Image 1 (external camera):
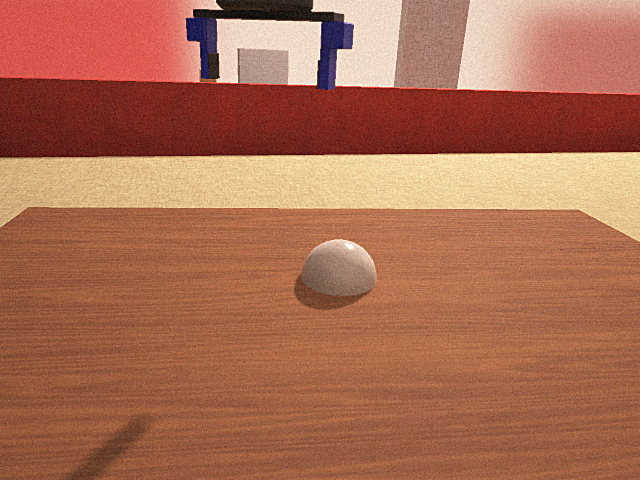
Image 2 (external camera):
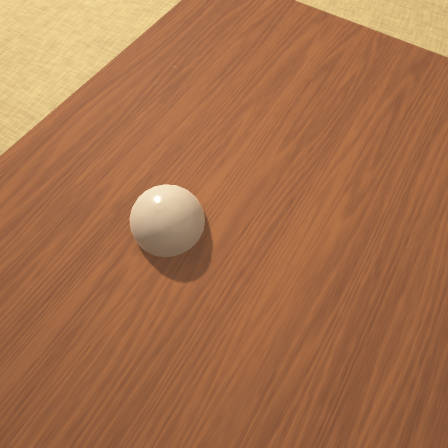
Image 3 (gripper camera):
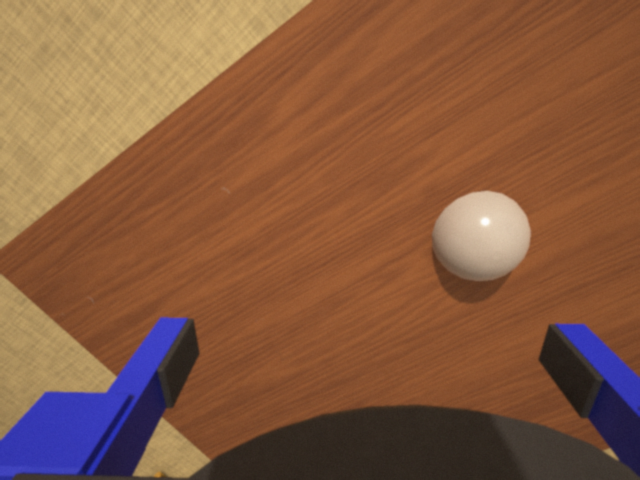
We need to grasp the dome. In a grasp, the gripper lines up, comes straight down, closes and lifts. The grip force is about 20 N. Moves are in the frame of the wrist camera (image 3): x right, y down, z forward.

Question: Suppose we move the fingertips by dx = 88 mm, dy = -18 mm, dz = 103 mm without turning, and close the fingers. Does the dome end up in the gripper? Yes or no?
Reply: No
